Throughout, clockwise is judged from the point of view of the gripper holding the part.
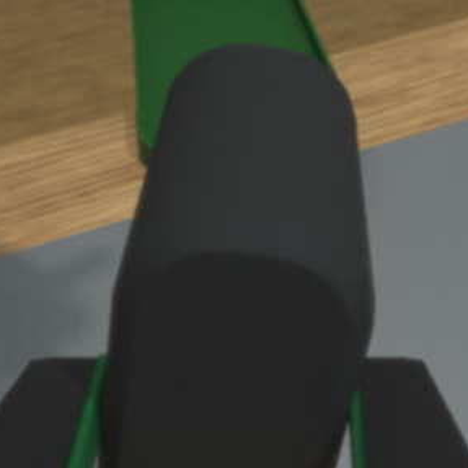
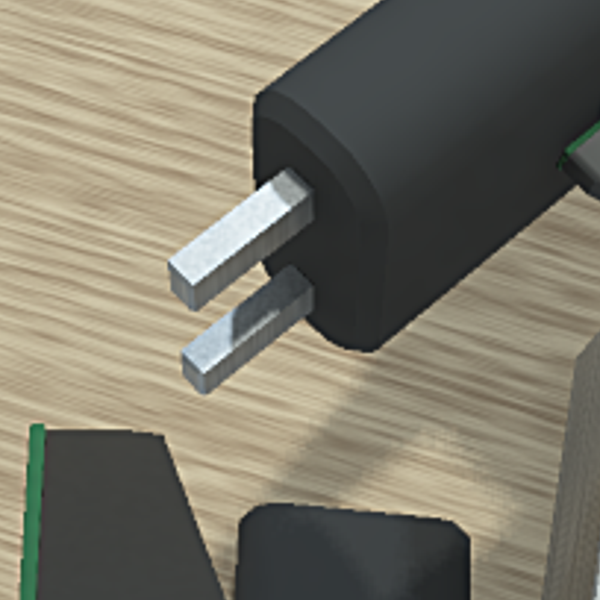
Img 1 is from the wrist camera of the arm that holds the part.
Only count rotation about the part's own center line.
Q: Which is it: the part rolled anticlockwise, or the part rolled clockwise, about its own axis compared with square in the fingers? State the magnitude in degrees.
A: clockwise, 10°
